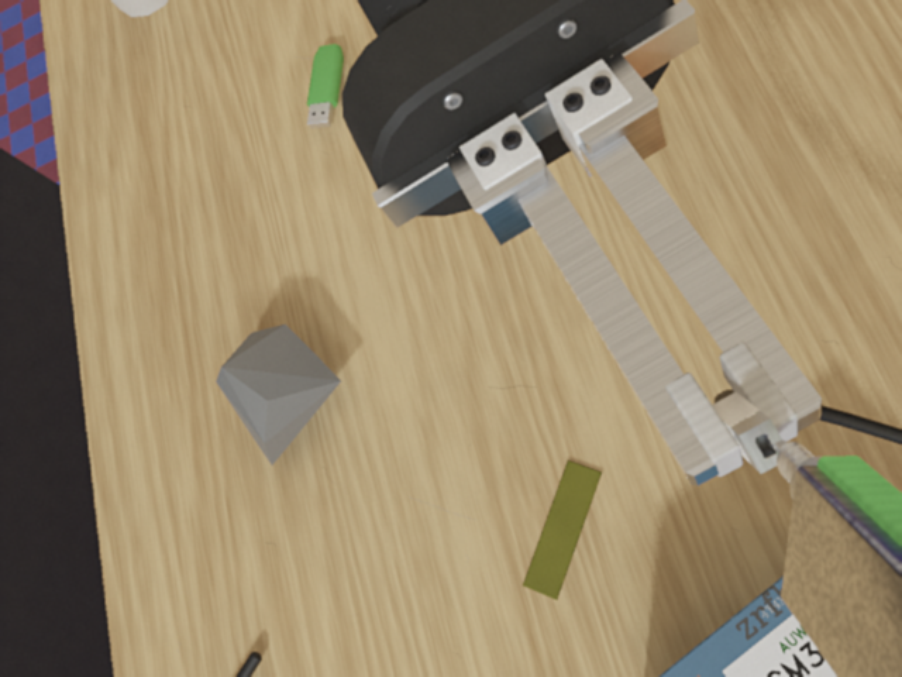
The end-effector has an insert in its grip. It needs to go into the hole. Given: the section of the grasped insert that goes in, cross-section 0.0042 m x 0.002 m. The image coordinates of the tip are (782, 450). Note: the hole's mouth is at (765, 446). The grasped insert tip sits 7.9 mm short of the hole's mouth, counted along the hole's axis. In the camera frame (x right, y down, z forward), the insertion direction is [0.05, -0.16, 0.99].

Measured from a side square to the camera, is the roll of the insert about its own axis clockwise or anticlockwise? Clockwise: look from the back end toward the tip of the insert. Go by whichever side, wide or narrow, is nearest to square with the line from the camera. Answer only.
Clockwise
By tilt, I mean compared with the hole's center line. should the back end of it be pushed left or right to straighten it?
left
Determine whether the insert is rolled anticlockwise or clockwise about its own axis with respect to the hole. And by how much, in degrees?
7° clockwise
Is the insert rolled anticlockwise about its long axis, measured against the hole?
No
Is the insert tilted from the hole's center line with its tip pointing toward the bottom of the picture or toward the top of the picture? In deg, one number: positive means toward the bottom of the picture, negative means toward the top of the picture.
-8
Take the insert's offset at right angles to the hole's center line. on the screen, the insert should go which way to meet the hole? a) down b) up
a
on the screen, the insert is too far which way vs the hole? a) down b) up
b
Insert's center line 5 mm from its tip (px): (793, 461)
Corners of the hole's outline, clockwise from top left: (754, 439), (765, 433), (777, 453), (765, 459)
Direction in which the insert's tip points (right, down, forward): [-0.04, -0.29, 0.96]
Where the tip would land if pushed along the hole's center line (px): (768, 438)
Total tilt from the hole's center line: 9°
